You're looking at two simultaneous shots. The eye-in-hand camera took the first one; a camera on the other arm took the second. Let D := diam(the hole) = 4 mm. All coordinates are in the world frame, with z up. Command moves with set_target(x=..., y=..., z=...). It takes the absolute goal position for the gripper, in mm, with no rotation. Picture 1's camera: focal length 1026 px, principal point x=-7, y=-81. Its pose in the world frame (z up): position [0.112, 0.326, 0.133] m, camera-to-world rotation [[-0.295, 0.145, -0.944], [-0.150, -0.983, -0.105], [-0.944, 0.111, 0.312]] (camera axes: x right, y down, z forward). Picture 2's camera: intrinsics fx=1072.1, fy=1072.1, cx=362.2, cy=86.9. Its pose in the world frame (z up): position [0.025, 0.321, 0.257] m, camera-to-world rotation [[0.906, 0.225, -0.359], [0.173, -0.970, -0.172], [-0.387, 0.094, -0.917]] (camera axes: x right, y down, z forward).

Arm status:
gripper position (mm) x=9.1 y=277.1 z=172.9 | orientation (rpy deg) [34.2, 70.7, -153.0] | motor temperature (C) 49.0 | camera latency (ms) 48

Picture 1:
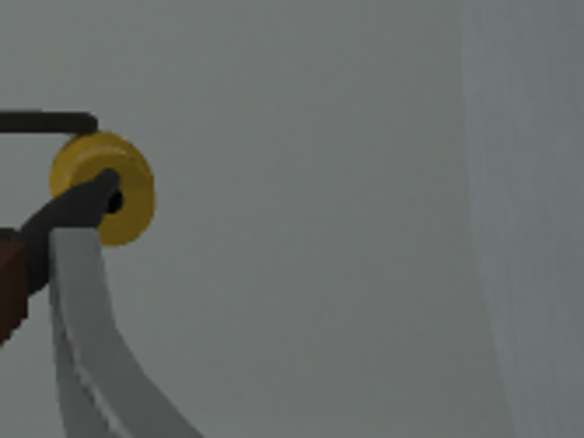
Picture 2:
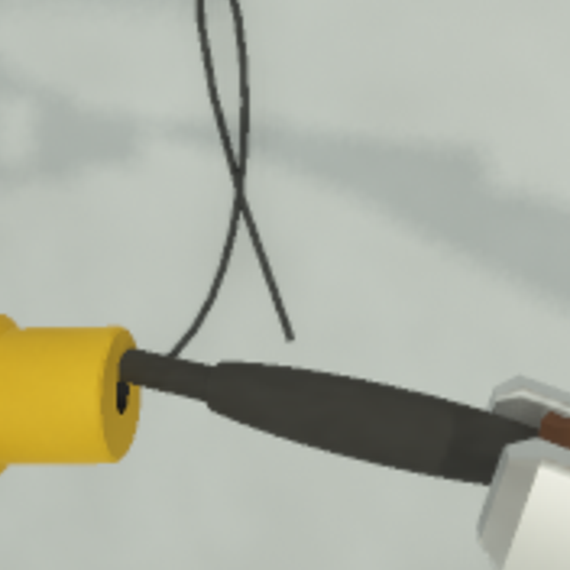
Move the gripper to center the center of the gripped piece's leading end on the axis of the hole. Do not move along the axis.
set_target(x=9.9, y=274.2, z=173.1)
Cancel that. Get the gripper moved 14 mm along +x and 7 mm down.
set_target(x=23.1, y=277.1, z=165.9)
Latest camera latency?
48 ms
